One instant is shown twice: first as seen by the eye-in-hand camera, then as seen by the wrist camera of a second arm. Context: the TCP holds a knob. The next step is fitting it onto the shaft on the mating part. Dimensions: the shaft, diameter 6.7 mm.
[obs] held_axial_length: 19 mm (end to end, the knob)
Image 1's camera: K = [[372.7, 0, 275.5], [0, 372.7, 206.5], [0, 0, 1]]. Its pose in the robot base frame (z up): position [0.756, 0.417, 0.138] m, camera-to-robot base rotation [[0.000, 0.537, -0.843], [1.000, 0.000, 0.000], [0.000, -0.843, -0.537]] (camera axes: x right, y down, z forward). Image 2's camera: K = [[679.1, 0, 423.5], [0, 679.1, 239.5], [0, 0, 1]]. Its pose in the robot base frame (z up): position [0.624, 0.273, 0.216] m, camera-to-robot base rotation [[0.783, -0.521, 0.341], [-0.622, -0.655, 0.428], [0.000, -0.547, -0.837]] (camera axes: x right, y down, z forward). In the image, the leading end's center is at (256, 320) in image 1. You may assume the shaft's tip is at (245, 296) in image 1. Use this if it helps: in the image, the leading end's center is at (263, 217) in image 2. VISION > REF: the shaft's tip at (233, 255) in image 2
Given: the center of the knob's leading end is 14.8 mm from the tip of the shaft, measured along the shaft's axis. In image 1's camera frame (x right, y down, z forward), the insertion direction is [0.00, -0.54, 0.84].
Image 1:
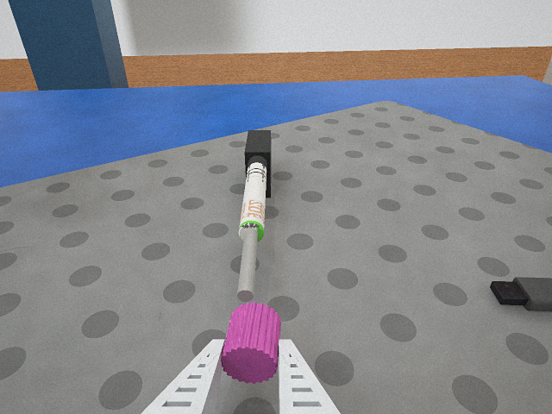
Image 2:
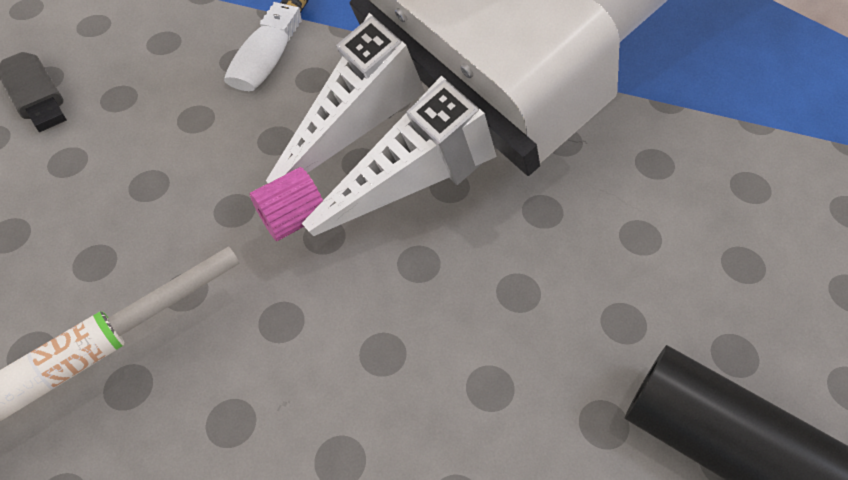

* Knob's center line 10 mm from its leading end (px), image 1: (252, 342)
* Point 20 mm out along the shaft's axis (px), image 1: (241, 337)
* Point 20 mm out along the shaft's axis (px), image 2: (286, 223)
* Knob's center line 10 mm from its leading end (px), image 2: (289, 203)
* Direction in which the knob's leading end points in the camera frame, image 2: [-0.83, 0.48, -0.28]
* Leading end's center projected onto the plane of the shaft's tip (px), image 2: (224, 240)
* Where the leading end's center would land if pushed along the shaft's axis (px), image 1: (257, 291)
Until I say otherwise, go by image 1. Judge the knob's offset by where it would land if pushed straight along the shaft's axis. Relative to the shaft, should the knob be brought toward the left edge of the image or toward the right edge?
It should be brought toward the left edge.
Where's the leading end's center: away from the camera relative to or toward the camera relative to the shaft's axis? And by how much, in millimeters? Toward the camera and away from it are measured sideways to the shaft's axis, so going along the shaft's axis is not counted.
3.2 mm toward
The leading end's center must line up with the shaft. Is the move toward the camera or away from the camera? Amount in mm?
3.2 mm away
